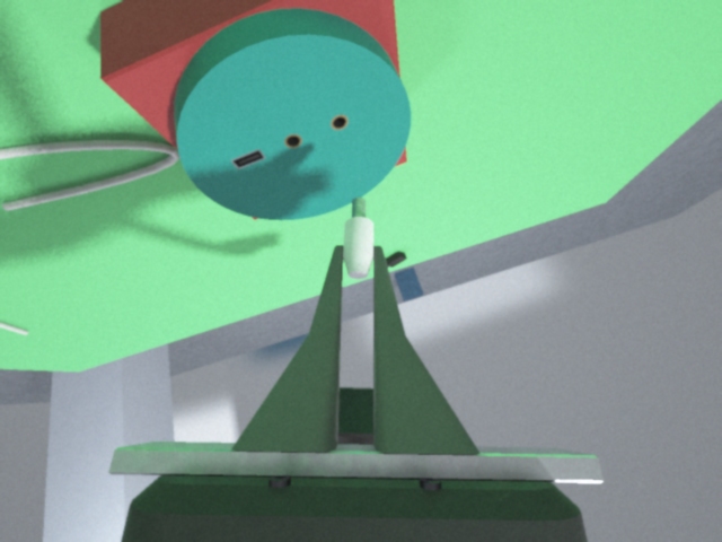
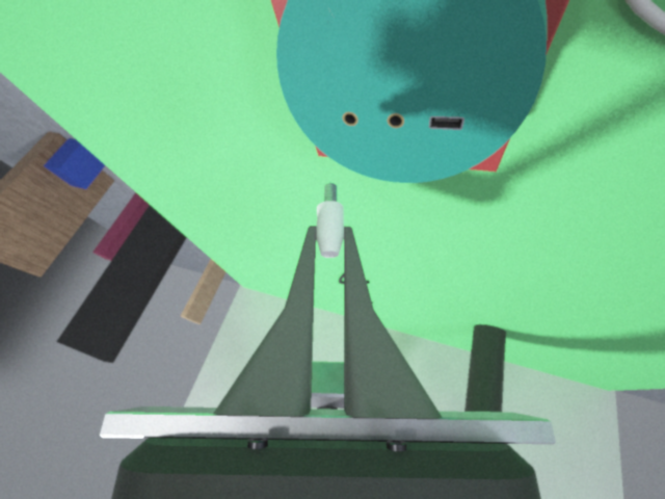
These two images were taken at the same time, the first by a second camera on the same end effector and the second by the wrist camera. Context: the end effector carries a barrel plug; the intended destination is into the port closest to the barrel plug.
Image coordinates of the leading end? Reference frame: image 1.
(359,200)
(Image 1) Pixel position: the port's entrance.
(339,122)
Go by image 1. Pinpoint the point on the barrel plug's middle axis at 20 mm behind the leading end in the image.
(358,246)
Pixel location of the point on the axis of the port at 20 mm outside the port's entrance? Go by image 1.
(352,158)
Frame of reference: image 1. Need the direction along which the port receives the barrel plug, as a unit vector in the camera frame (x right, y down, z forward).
[-0.28, -0.90, 0.35]
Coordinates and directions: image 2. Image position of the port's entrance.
(350,119)
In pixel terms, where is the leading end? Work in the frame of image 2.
(330,185)
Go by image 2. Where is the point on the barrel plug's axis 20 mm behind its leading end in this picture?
(330,228)
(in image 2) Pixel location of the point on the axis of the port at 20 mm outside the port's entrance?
(337,150)
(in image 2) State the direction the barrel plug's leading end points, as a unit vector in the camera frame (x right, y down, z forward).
[0.01, -0.92, 0.39]
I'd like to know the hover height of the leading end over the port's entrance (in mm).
39
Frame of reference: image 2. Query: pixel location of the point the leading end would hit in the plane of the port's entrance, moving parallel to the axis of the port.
(356,120)
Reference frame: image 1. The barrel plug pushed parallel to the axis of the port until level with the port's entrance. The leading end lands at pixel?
(333,124)
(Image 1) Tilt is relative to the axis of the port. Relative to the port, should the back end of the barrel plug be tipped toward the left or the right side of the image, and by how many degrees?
Toward the right side, 16 degrees
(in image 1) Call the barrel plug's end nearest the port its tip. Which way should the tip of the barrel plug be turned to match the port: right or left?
Left
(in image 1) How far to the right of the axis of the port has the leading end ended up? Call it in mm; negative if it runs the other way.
-3
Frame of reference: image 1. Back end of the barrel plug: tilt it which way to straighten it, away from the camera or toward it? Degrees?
Away from the camera, 5°
